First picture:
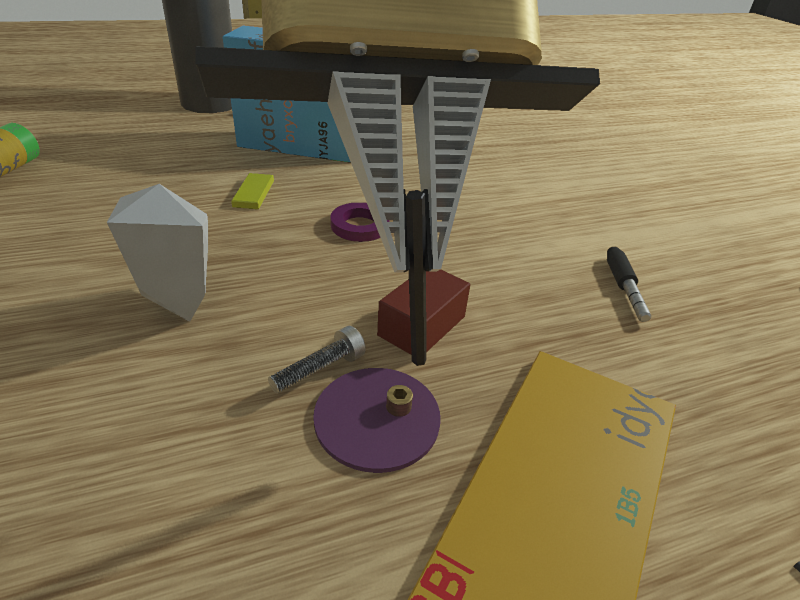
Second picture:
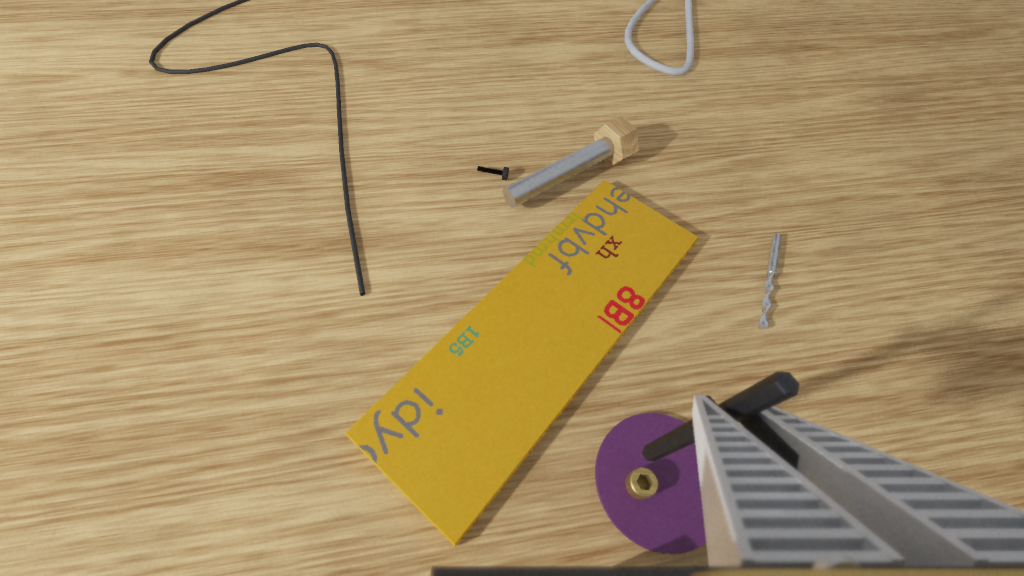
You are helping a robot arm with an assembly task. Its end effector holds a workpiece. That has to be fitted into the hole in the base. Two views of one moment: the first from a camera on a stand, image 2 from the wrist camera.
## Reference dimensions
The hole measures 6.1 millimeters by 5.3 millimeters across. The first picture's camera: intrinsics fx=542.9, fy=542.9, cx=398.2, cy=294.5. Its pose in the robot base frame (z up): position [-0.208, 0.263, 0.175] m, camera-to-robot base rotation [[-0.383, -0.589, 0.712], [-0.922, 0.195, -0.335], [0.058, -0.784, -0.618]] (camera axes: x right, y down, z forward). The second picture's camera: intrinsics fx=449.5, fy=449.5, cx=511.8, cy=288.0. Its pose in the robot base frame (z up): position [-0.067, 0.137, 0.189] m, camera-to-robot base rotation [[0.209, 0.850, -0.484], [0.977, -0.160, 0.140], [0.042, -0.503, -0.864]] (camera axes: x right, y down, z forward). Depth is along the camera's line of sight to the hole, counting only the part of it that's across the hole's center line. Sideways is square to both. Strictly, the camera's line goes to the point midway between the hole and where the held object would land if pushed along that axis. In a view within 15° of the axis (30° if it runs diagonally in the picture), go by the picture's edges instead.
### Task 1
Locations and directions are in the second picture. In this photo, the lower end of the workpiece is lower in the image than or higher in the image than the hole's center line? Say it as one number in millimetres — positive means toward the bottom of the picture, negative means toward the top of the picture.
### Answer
-7.3
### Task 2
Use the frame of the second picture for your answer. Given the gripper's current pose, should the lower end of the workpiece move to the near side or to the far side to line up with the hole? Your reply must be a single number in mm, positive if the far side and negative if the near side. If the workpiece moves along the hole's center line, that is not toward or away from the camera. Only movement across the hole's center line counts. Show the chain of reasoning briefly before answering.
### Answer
The second picture: tip at (649, 453), hole at (644, 482)
The first picture: tip at (419, 361), hole at (399, 393)
Let g be the gap along the axis, d the offset away from the second picture's camera, and s the offset downward in the second picture
s ≈ -7.3 mm
In the second picture it looks 5.6 mm out along the axis: 0.32 g + 0.94 d + 0.06 s = 5.6
In the first picture it looks 12.4 mm out along the axis: 0.66 g - 0.47 d + 0.58 s = 12.4
Solving: g = 24.0 mm, d = -1.7 mm
Final answer: 1.7
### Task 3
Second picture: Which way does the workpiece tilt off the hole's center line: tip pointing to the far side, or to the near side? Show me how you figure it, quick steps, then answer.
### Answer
Tip at (649, 453)
50 mm back along its center line: (734, 410)
If it were straight, that would be at (714, 414)
The difference has a component of 19.6 px to the far side
At about 3.77 px/mm, that's 19.6 / 3.77 = 5.2 mm
Its tail end leans asin(5.2 / 50) = 6° that way, so its tip points to the near side
Final answer: near side
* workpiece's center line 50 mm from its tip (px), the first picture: (416, 249)
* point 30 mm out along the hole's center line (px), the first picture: (404, 338)
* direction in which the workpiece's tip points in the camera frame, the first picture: [0.04, 0.76, 0.65]
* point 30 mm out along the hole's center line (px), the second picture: (672, 469)
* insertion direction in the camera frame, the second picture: [-0.04, 0.50, 0.86]
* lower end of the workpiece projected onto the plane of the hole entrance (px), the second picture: (630, 465)
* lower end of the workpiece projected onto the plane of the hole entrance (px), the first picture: (414, 404)
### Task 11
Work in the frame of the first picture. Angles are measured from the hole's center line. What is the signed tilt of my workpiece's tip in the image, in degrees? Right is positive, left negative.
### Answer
5°
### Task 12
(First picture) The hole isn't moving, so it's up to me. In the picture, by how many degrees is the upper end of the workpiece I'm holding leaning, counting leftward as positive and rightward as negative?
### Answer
5°
